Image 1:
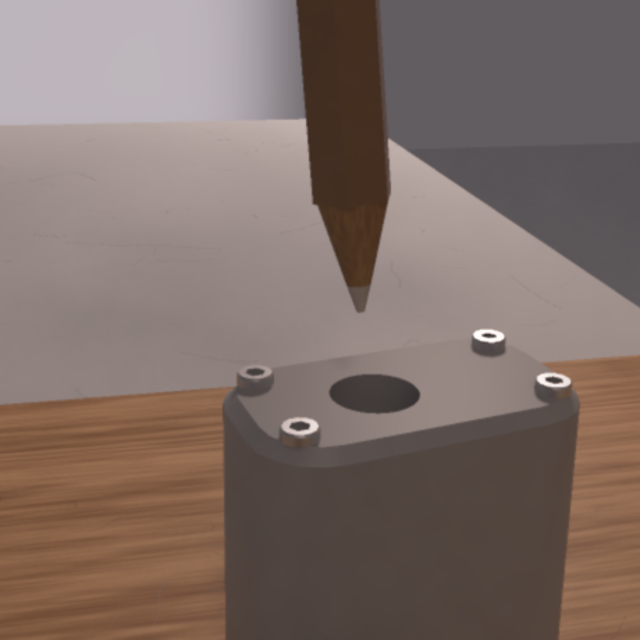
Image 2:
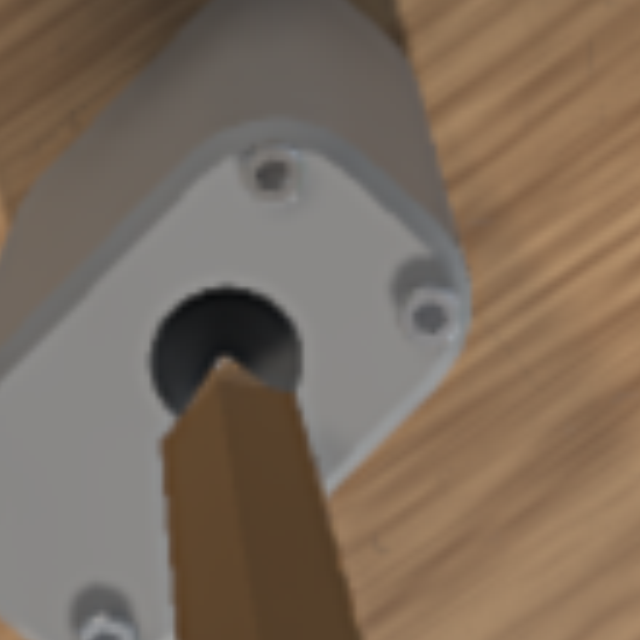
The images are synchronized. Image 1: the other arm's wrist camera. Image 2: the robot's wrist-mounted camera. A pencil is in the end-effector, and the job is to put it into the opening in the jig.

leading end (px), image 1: (360, 311)
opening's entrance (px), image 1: (374, 393)
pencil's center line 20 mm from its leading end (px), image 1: (349, 157)
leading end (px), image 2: (224, 365)
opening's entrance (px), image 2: (226, 360)
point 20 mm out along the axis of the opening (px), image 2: (217, 473)
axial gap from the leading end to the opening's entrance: 13.5 mm
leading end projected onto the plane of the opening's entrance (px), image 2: (230, 298)
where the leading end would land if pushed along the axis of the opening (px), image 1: (358, 408)
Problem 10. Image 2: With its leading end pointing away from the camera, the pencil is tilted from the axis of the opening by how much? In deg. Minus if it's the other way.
1
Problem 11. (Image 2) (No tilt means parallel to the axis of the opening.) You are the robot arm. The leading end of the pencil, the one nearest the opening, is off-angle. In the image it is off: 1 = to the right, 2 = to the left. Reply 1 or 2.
2
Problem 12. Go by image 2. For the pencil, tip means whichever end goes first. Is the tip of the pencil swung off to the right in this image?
No.
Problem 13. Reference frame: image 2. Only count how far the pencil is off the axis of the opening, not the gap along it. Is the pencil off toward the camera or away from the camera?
toward the camera
